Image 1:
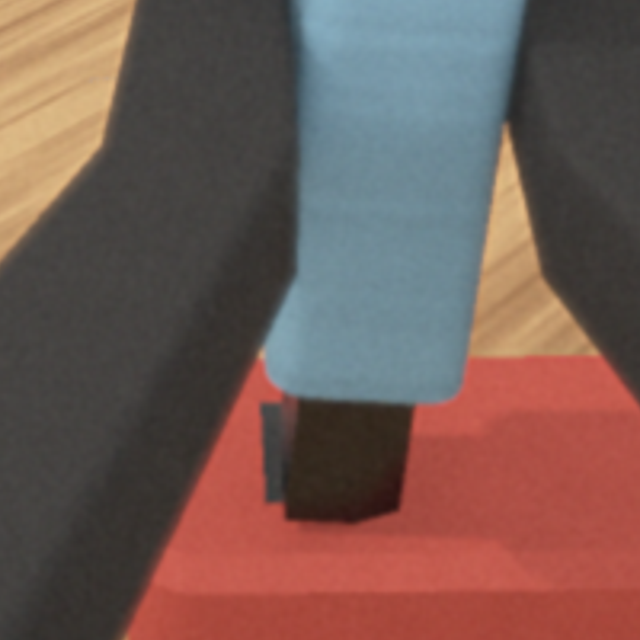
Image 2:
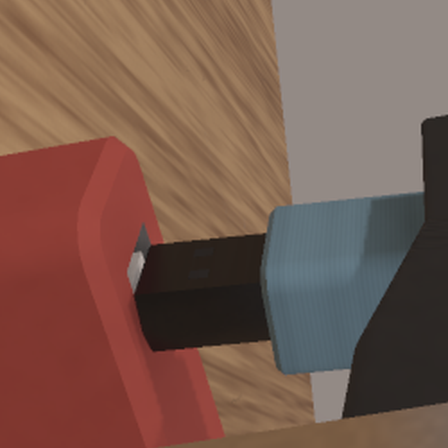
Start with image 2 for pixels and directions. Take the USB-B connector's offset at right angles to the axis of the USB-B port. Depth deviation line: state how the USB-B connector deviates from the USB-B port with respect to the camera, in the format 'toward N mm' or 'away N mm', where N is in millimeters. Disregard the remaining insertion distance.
toward 1.6 mm
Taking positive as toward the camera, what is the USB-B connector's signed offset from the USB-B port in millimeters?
+1.6 mm
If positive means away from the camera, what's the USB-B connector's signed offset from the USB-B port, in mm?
-1.6 mm
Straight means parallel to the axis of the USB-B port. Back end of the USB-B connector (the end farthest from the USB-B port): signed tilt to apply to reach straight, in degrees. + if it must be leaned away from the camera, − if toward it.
-2°
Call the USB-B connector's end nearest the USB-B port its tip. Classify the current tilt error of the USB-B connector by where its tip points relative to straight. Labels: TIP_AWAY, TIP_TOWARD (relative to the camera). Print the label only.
TIP_TOWARD
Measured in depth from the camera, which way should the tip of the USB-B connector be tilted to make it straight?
Away from the camera
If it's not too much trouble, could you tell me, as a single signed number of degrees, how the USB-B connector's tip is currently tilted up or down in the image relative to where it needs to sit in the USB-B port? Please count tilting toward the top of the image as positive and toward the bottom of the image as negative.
+4°
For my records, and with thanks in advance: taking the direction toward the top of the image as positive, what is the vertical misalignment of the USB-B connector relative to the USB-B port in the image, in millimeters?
-2.1 mm
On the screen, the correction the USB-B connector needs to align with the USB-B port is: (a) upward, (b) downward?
(a) upward
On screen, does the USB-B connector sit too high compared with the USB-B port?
No
